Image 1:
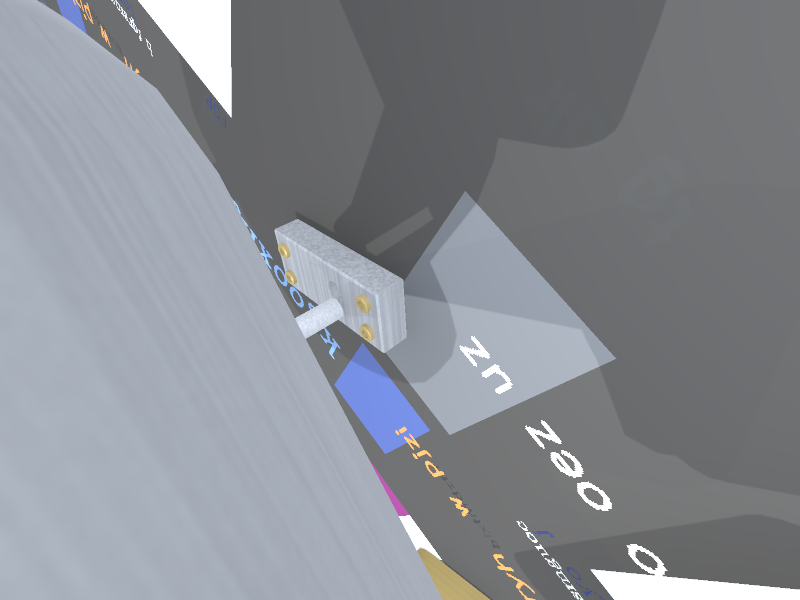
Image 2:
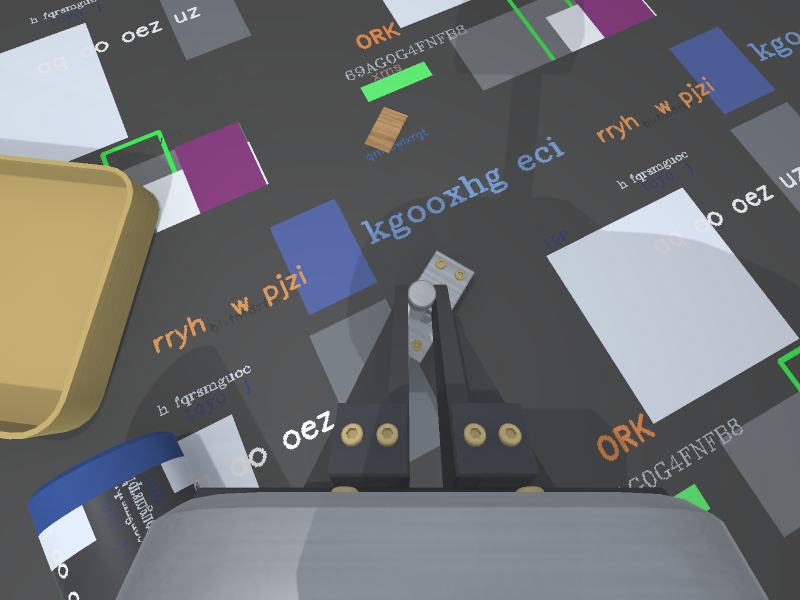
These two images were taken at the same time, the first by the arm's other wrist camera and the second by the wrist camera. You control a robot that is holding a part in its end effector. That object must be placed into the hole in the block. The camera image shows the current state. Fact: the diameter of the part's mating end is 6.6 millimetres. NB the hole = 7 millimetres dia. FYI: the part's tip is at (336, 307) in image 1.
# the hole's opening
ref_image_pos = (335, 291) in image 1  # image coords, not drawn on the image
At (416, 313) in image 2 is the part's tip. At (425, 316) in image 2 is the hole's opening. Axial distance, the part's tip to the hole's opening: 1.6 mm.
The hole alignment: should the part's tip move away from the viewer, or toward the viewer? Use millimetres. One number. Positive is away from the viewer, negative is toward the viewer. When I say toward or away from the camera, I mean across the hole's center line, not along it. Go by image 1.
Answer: -2
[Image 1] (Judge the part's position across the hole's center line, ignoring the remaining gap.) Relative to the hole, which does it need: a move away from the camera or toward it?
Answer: toward
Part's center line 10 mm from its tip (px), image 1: (308, 323)
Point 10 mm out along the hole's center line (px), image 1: (307, 307)
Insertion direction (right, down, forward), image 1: [0.73, -0.46, 0.51]
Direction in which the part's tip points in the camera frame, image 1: [0.74, -0.44, 0.51]
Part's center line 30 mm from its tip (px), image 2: (420, 297)
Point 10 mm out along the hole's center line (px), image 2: (427, 311)
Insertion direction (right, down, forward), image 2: [0.00, 0.21, 0.98]
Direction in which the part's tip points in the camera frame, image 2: [-0.02, 0.21, 0.98]
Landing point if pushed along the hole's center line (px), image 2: (416, 314)
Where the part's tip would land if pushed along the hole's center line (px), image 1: (340, 305)
